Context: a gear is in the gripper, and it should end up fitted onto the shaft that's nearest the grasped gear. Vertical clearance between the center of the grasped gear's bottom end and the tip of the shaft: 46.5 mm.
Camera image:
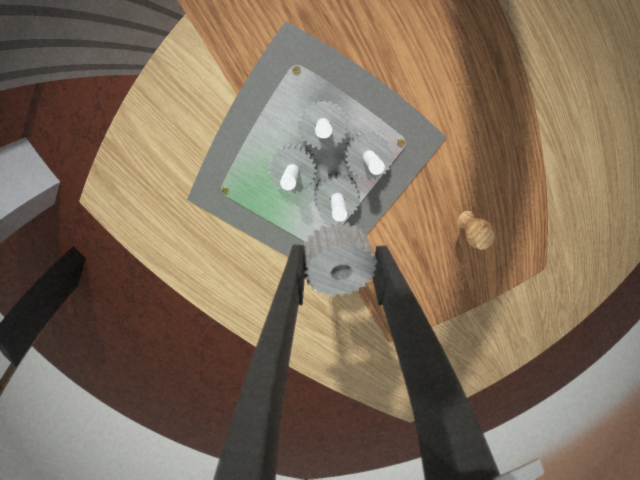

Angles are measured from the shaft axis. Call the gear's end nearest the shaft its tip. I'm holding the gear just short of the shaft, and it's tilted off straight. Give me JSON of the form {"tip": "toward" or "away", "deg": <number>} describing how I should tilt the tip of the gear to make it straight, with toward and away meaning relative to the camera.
{"tip": "away", "deg": 8.5}
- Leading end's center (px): (336, 249)
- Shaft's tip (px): (339, 214)
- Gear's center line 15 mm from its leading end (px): (340, 268)
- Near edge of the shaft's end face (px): (338, 208)
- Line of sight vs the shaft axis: 25.4°
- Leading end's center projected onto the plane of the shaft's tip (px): (332, 214)
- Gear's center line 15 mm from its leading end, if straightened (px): (337, 265)
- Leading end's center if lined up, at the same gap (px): (344, 249)
